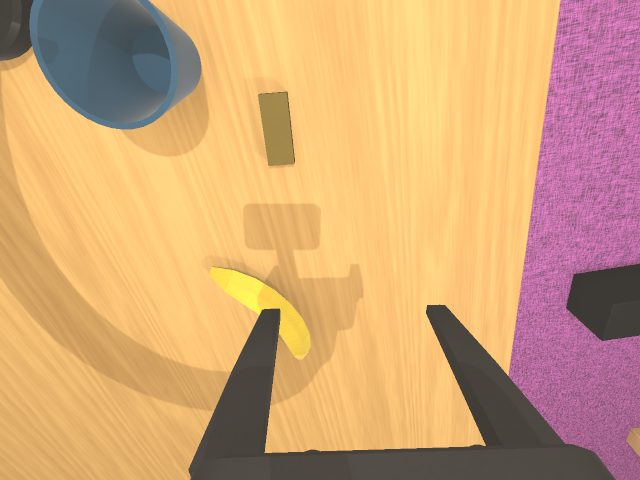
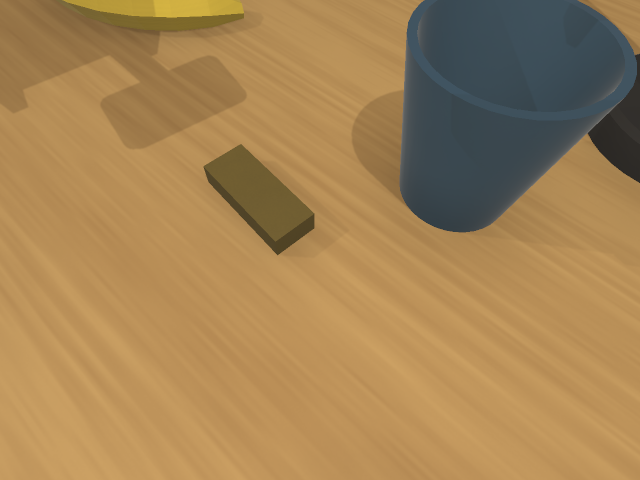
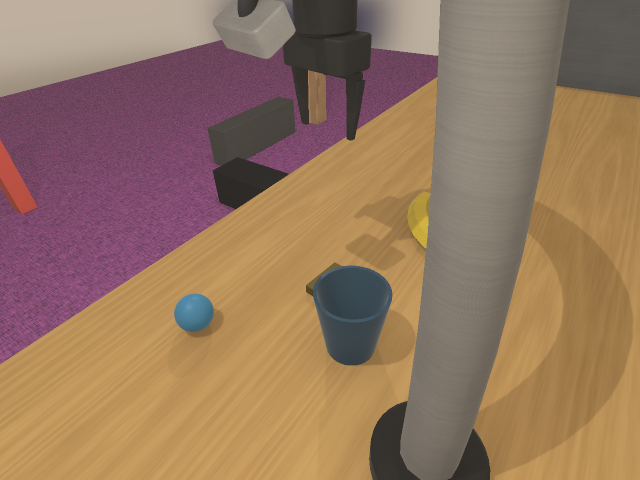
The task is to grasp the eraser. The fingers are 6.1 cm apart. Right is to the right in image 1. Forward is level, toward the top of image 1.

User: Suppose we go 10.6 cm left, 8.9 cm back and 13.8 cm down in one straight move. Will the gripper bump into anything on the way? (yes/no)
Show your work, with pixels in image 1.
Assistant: Path of the gripper's tip: (353, 310) to (217, 289)
Height above the table: 16.8 cm to 3.0 cm
Nothing is in the way.
Answer: no
